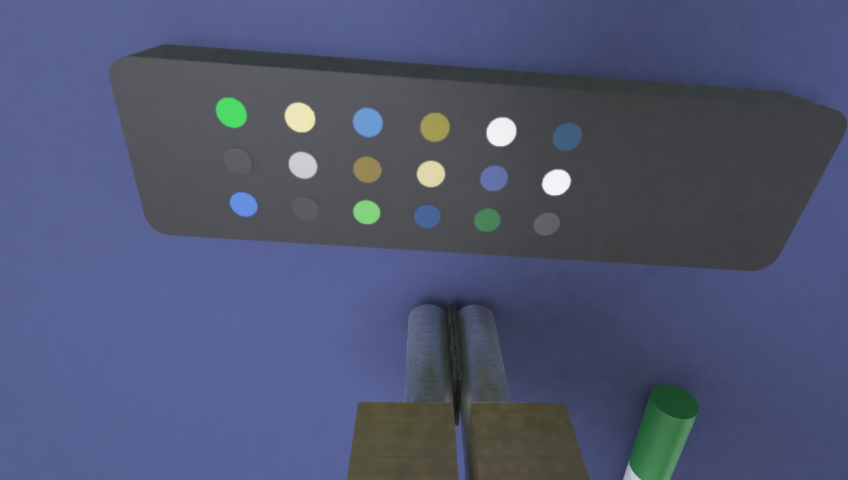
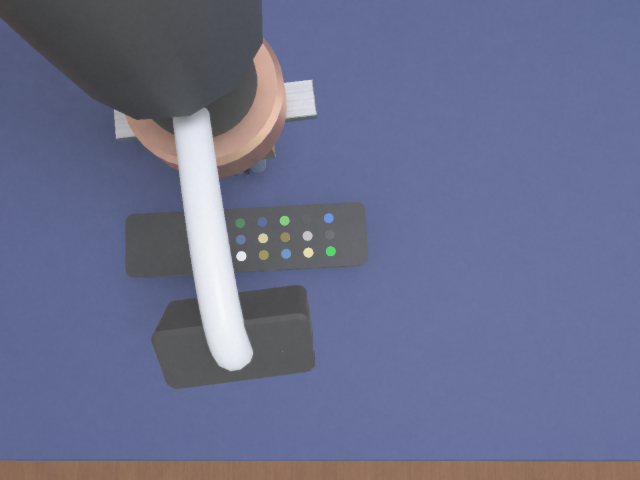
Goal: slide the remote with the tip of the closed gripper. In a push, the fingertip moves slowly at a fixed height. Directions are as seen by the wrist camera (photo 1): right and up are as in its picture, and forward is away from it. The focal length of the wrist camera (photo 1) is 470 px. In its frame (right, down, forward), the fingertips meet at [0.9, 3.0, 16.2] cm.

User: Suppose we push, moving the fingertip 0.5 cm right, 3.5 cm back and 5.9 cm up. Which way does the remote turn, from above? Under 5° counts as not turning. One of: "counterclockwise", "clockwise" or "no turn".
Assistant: no turn

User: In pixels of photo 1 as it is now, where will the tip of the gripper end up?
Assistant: [476, 132]

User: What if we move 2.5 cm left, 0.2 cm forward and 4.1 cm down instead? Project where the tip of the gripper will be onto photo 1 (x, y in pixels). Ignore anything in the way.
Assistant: [377, 441]

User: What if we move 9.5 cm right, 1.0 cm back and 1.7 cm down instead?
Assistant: [744, 386]

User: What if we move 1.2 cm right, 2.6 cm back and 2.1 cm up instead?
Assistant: [497, 269]

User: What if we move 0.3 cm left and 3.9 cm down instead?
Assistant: [442, 438]
